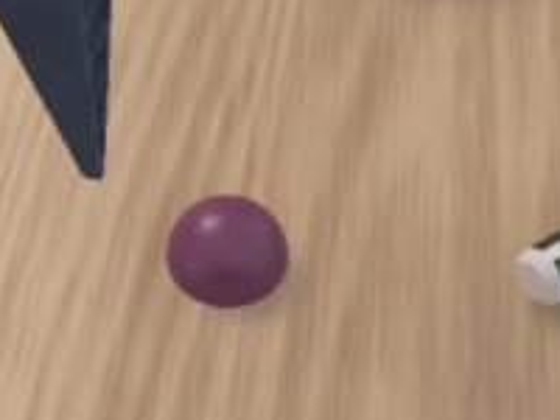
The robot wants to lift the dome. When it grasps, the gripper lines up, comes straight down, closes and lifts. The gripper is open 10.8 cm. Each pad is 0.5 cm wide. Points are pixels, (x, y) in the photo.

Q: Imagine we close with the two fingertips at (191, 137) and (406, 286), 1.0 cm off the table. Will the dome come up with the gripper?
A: No
